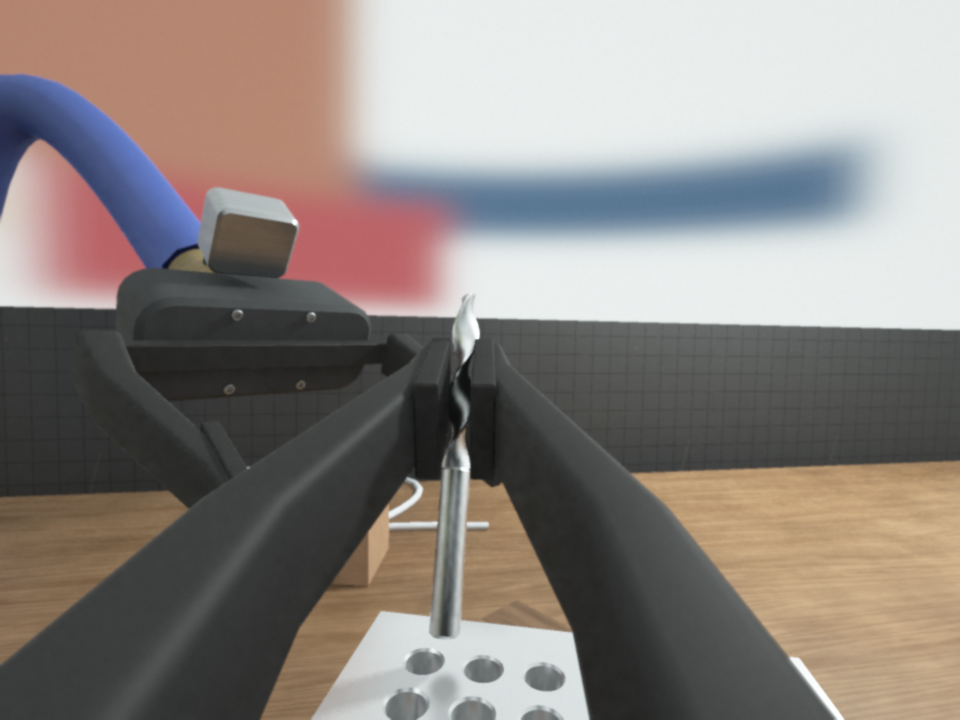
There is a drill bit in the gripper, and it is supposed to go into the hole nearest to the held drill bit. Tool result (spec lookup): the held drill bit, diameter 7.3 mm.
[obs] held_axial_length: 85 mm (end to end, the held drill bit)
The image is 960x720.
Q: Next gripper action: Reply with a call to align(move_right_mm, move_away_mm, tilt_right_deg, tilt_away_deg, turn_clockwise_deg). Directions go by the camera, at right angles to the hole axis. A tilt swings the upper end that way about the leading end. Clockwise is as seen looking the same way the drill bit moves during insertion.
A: align(-4.5, 0.5, -4, -20, 0)

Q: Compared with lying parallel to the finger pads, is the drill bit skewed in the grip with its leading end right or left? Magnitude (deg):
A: left, 2°

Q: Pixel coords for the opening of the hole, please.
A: [424, 660]

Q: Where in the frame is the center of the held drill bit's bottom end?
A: [444, 636]

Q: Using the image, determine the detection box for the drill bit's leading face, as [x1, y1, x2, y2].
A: [431, 633, 456, 639]

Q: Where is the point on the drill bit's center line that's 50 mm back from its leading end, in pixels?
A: [459, 420]

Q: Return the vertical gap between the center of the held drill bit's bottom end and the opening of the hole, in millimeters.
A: 6.1 mm

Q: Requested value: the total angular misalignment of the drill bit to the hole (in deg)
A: 20°
